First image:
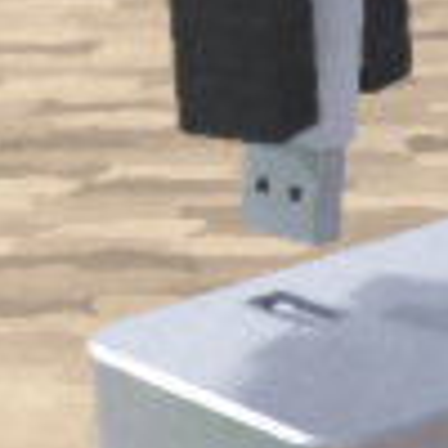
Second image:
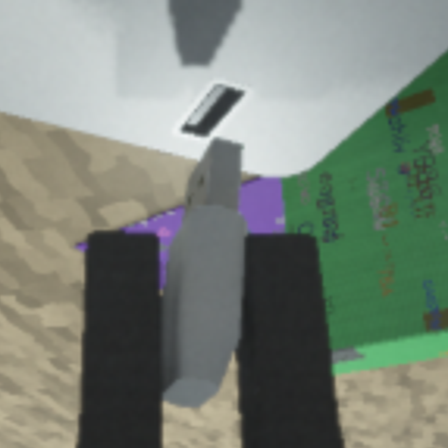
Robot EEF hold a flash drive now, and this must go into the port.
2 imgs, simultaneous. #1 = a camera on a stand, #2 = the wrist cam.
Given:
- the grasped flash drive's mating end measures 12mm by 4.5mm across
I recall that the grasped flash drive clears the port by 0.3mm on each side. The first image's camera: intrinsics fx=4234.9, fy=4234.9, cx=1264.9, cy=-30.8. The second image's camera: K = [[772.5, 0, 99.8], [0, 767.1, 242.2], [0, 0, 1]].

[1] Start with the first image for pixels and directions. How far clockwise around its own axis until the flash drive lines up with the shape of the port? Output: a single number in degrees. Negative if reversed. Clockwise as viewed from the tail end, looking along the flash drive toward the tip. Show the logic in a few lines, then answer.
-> Across its tip, its midline runs from (276, 237) to (304, 231)
Matched to the port, that would run from (274, 236) to (306, 232)
So it's rolled about 9° anticlockwise
Answer: 9

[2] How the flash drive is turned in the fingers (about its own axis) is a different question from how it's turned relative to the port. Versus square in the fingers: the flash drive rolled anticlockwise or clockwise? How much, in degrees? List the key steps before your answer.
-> Across its tip, its midline runs from (276, 237) to (304, 231)
Square in the fingers, that would run from (279, 238) to (301, 230)
So it's rolled about 13° clockwise
Answer: 13 degrees clockwise

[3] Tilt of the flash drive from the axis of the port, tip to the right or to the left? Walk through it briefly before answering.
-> Tip at (290, 234)
10 mm back along its center line: (295, 150)
If it were straight, that would be at (284, 152)
The difference has a component of 10.6 px to the right
At about 8.91 px/mm, that's 10.6 / 8.91 = 1.2 mm
Its tail end leans asin(1.2 / 10) = 7° that way, so its tip points to the left
Answer: Left

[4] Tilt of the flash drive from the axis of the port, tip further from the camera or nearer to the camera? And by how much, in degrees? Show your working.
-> If it were straight, the flash drive would be seen about 71° from end-on
It's seen about 75° from end-on
Its tail end leans 75 - 71 = 4° further from the camera, so its tip points nearer to the camera
Answer: 4 degrees nearer

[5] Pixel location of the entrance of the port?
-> (294, 309)

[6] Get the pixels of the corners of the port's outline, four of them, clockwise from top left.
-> (244, 302), (281, 290), (346, 316), (309, 328)

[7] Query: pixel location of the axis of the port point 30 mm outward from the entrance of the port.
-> (277, 63)

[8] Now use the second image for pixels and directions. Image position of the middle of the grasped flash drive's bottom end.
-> (214, 163)

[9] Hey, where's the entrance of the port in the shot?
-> (211, 112)

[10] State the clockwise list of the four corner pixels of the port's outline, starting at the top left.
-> (216, 82), (248, 91), (206, 138), (176, 131)

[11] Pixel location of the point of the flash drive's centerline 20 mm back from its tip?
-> (201, 285)

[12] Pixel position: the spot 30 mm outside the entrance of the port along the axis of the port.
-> (220, 295)

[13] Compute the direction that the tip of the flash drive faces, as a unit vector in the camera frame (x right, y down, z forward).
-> [0.16, -0.85, 0.51]

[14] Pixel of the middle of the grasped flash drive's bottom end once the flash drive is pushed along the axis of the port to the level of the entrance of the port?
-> (211, 111)

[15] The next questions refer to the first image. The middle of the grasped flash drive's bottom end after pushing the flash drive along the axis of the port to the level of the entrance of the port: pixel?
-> (296, 309)
